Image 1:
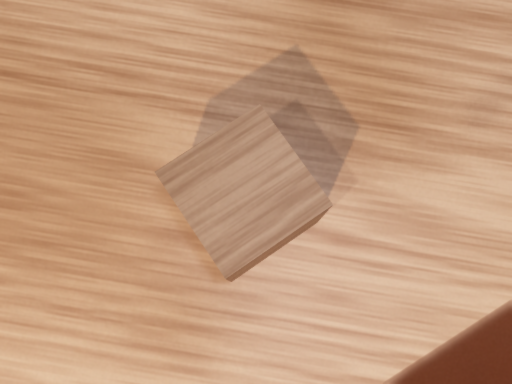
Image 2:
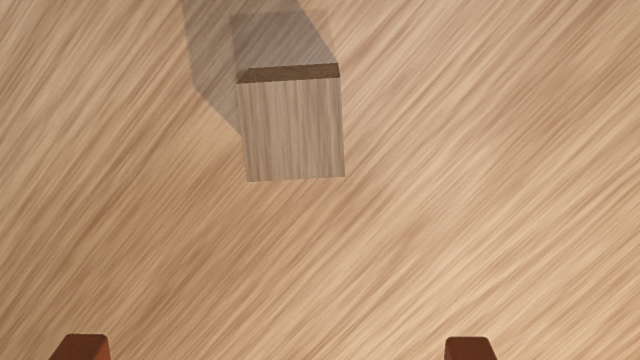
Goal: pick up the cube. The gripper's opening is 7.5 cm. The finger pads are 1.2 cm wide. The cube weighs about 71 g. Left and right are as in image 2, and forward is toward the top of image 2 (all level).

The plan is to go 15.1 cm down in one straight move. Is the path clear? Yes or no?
Yes
